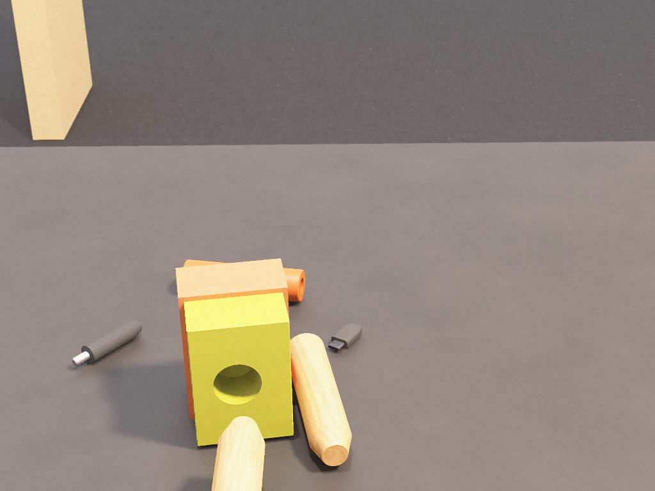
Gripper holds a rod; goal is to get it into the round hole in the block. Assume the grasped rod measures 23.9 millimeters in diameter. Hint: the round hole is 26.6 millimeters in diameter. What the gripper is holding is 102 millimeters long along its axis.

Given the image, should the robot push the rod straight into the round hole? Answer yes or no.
No. Tilt the rod's tail end 9 degrees to the right, pivoting on its tip. Shift the rod 1.9 mm nearer to the camera. Then slide it straight in.
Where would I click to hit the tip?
(243, 427)
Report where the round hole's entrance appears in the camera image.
(237, 384)
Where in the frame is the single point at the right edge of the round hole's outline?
(261, 380)
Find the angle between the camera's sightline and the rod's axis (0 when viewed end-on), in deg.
39 degrees
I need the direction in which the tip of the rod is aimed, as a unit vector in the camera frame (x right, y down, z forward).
[0.00, -0.49, 0.87]
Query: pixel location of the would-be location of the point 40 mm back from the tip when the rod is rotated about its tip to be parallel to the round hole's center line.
(251, 478)
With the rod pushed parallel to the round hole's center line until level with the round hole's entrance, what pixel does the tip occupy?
(237, 387)
